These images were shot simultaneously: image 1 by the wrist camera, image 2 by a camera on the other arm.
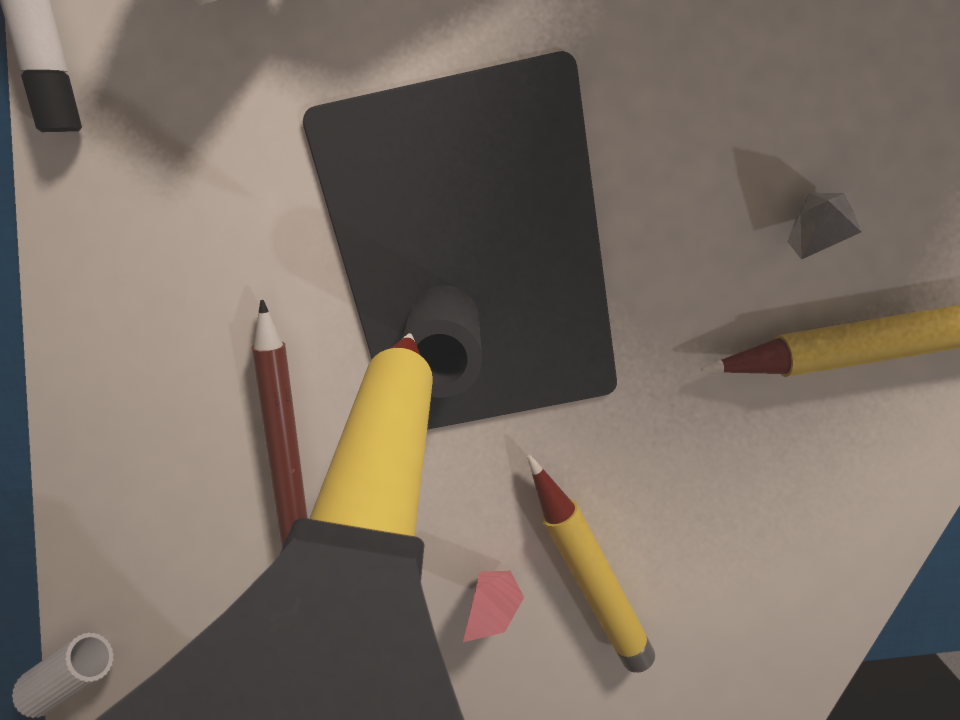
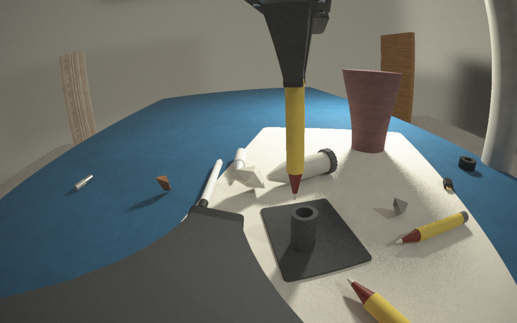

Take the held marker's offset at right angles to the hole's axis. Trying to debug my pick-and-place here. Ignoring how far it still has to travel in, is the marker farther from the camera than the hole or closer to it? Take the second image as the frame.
Farther

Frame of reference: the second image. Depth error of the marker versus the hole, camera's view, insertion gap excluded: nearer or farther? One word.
farther

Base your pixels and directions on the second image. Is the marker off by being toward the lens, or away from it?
Away from the lens, 8.1 mm.

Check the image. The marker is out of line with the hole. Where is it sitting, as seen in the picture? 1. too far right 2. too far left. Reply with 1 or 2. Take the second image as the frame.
2
